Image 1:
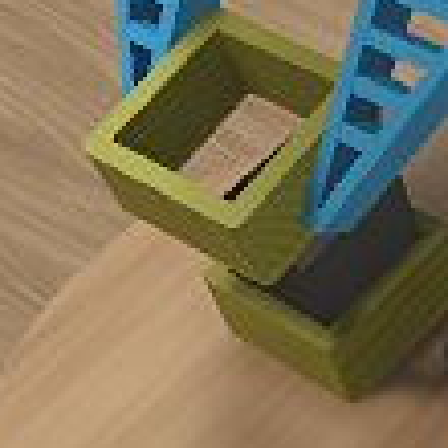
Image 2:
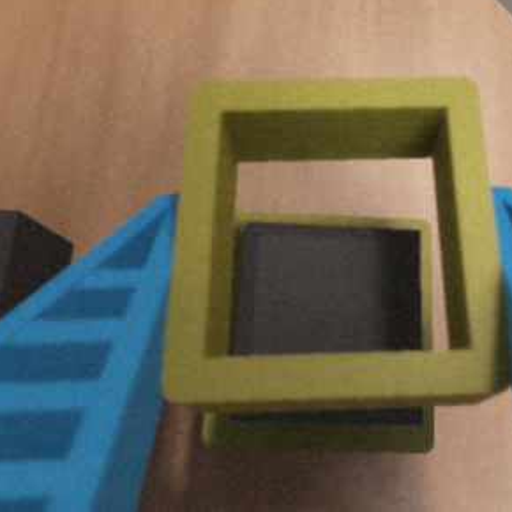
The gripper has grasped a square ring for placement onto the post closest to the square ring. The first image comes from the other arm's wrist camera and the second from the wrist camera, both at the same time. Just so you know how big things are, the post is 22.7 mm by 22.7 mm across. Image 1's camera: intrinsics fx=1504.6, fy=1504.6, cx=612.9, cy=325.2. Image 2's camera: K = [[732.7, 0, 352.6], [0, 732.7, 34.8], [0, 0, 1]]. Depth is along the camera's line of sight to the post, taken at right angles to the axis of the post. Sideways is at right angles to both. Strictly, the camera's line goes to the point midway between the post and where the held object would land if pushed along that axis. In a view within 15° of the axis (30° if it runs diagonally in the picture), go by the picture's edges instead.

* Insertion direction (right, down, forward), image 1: [0.12, 0.62, 0.77]
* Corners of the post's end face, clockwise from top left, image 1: x=216, y=201, x=298, y=128, x=381, y=170, x=299, y=246
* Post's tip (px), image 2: x=331, y=318
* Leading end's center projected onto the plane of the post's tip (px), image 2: x=332, y=267
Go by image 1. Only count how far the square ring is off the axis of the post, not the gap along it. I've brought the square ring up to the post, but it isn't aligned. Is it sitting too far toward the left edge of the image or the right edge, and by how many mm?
The left edge, 5 mm
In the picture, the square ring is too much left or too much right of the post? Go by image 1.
Too much left
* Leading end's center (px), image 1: x=258, y=174
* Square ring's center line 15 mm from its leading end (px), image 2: x=336, y=220
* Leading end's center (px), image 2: x=336, y=258
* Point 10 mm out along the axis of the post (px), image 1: x=280, y=140
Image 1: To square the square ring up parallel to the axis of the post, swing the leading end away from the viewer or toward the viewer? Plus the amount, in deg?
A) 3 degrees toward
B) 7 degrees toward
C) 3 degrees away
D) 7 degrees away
B
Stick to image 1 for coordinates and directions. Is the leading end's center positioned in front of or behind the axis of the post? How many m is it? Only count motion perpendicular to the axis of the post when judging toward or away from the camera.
In front, 0.003 m
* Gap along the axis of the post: 0.008 m
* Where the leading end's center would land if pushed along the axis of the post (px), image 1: x=273, y=209
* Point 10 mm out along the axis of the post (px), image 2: x=337, y=312
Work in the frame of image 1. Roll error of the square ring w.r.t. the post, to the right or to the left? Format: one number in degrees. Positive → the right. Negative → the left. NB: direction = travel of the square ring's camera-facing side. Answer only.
+3
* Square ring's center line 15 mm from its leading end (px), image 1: x=224, y=112
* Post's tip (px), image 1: x=299, y=185
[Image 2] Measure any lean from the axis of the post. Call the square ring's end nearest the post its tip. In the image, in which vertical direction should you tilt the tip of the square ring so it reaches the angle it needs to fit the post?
Up
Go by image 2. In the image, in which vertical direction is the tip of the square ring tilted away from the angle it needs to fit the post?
Down
